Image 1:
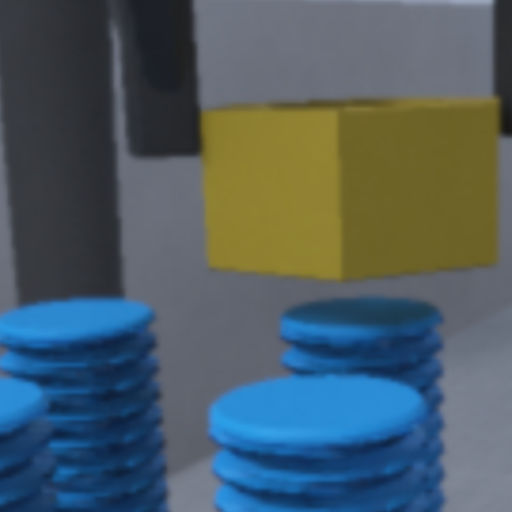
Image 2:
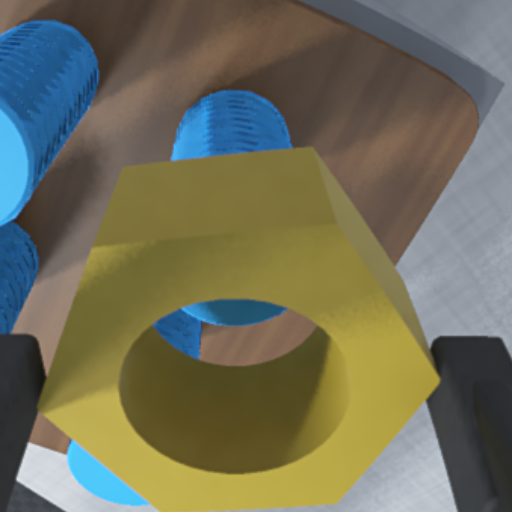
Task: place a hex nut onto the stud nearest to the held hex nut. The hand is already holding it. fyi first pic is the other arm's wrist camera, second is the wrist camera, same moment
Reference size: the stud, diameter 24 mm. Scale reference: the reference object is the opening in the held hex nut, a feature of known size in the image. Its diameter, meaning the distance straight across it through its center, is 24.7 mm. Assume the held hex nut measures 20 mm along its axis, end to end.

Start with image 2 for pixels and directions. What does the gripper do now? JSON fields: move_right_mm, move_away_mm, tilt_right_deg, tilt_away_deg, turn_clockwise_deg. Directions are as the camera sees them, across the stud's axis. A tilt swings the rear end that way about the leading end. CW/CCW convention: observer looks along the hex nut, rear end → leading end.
{"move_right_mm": -0.1, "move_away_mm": 0.1, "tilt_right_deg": 0, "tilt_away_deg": 0, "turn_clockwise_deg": 0}
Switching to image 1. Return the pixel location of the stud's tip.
(360, 311)
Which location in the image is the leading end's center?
(359, 254)
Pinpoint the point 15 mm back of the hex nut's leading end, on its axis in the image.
(356, 144)
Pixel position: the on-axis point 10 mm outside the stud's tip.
(358, 240)
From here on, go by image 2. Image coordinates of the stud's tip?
(234, 262)
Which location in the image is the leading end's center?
(235, 292)
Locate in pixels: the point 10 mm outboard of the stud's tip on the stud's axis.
(234, 301)
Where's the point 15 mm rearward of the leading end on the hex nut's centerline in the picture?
(235, 364)
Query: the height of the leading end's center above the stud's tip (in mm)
8
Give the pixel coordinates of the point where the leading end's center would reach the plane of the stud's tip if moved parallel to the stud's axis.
(235, 262)
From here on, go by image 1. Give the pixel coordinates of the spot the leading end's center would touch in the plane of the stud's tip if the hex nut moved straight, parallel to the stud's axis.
(361, 311)
